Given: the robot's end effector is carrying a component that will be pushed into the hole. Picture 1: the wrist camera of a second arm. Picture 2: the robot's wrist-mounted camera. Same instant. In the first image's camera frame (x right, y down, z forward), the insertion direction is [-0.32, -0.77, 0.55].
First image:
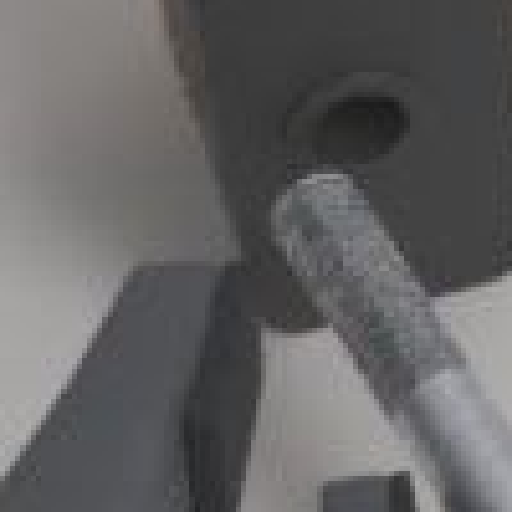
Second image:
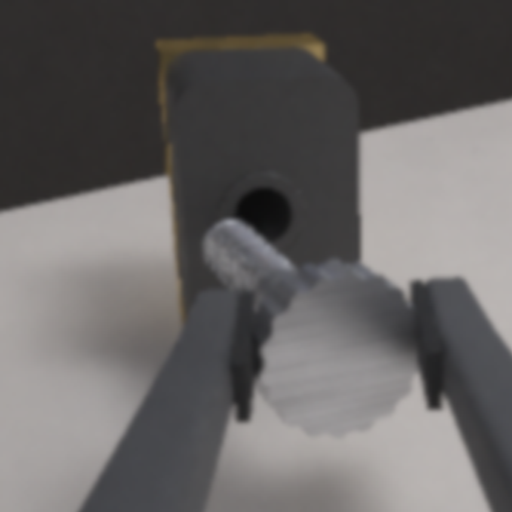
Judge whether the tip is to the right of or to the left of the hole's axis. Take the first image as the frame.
left
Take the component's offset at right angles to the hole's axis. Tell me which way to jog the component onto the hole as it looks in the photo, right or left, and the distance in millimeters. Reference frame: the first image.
Right, 8.8 millimeters
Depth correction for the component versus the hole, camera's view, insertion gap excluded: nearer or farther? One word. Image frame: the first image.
nearer
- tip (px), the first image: (311, 205)
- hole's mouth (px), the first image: (359, 129)
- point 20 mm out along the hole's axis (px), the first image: (403, 249)
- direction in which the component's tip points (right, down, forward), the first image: [-0.49, -0.70, 0.52]
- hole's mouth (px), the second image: (263, 215)
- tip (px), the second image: (229, 247)
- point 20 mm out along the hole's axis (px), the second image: (276, 242)
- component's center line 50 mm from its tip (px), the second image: (309, 324)
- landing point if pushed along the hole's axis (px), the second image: (226, 238)
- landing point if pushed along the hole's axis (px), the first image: (299, 170)
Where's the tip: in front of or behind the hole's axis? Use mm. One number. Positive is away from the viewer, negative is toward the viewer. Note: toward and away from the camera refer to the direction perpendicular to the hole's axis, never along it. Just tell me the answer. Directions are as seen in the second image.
1.7
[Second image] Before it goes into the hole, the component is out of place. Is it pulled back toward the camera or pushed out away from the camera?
Pushed out
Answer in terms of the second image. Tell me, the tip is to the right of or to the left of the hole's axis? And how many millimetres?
left, 9.3 mm
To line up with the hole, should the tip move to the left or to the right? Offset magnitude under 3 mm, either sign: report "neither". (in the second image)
right
